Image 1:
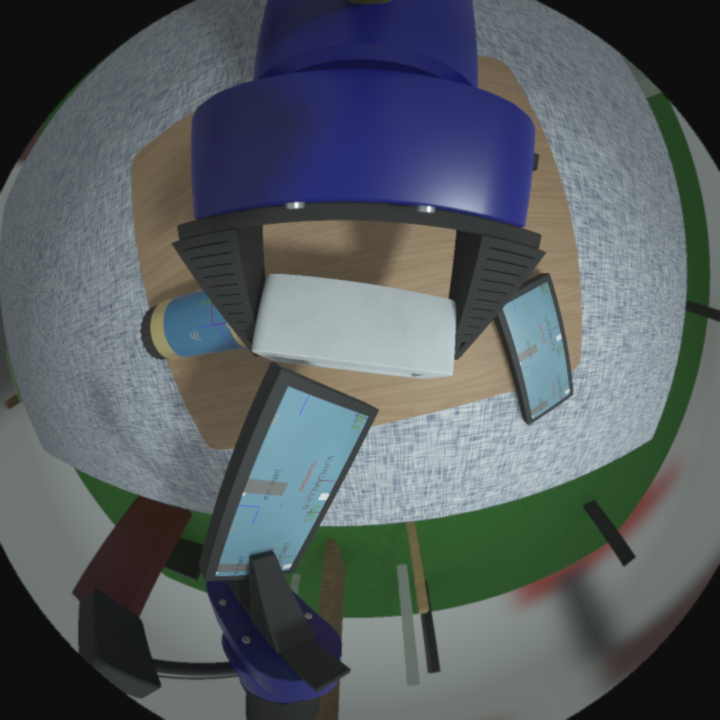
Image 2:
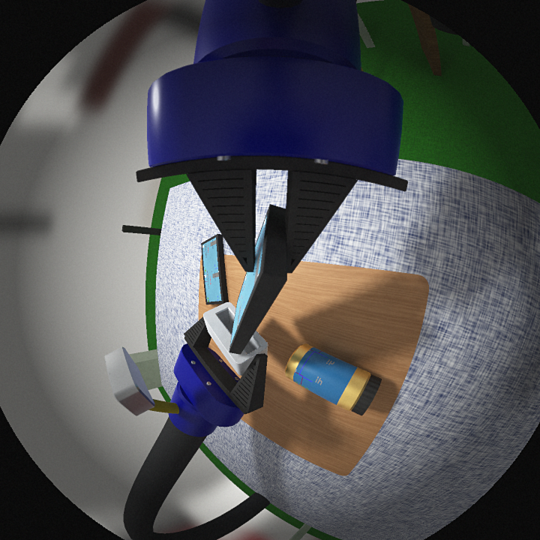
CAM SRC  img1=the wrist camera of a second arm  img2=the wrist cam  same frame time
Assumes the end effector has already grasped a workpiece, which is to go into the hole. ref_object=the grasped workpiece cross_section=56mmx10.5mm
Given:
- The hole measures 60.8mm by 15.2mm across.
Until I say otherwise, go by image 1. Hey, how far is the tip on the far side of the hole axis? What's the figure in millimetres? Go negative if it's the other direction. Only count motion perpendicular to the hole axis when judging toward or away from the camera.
-0.2

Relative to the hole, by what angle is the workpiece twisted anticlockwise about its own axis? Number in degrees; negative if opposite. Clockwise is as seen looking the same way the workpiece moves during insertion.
-40

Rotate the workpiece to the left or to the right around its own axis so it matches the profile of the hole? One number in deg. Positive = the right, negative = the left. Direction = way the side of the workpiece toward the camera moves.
-40

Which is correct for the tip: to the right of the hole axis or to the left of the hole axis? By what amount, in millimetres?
Left, 5.0 mm

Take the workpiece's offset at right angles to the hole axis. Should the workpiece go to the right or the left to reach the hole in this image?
The right

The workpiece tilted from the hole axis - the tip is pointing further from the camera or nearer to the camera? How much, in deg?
Nearer, 3°

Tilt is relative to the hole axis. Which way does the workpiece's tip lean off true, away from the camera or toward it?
Toward
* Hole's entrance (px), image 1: (346, 367)
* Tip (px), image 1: (332, 388)
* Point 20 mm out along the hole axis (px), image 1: (341, 414)
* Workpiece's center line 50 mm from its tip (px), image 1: (285, 487)
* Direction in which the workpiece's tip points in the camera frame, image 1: [0.44, -0.90, 0.07]
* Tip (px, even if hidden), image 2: (238, 326)
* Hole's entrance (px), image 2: (236, 328)
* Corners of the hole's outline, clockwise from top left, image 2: (216, 313), (228, 307), (260, 345), (247, 353)
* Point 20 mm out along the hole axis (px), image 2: (234, 316)
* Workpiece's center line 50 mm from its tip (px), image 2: (248, 300)
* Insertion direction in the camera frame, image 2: [-0.06, 0.80, 0.60]
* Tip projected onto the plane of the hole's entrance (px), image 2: (239, 332)
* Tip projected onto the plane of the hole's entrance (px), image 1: (334, 365)
